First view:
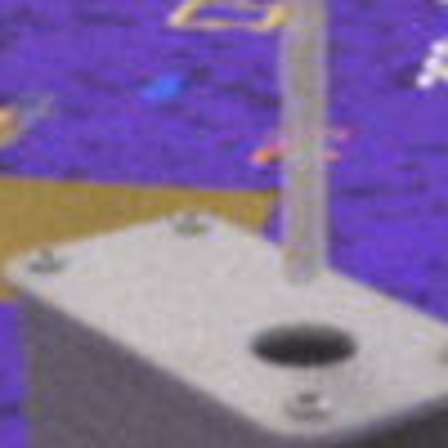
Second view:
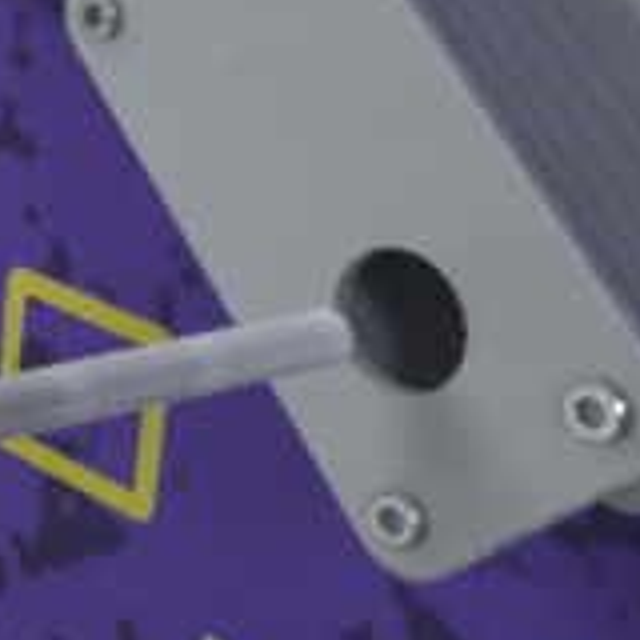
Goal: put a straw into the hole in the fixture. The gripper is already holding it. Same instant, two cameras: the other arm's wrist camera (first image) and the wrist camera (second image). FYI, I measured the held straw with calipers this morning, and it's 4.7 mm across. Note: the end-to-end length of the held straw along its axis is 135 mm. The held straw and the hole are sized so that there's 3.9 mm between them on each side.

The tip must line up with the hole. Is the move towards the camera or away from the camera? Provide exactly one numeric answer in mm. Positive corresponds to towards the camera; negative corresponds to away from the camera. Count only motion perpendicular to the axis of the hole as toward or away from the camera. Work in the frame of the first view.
0.0
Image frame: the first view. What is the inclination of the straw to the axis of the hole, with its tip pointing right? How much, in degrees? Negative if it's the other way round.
0.0
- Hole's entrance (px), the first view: [303, 345]
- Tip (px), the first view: [303, 276]
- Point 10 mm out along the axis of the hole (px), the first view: [303, 263]
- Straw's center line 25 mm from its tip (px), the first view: [302, 59]
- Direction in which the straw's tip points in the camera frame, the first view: [-0.03, 0.92, 0.39]
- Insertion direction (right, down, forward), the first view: [-0.03, 0.92, 0.39]
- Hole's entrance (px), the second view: [398, 321]
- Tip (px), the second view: [328, 336]
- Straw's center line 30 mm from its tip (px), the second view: [53, 397]
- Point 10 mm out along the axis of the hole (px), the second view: [315, 339]
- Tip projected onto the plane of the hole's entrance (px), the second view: [398, 321]
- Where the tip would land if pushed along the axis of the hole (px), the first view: [303, 345]
